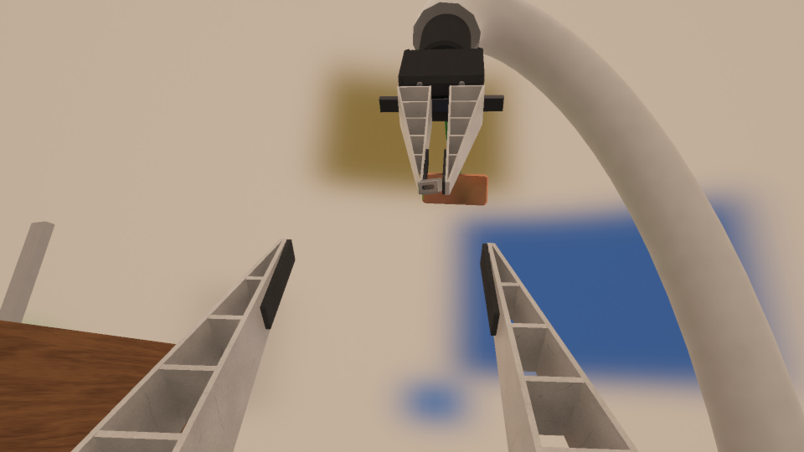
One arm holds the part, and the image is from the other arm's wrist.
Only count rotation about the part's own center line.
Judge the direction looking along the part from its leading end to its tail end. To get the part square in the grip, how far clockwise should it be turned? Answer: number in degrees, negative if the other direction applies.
7.5
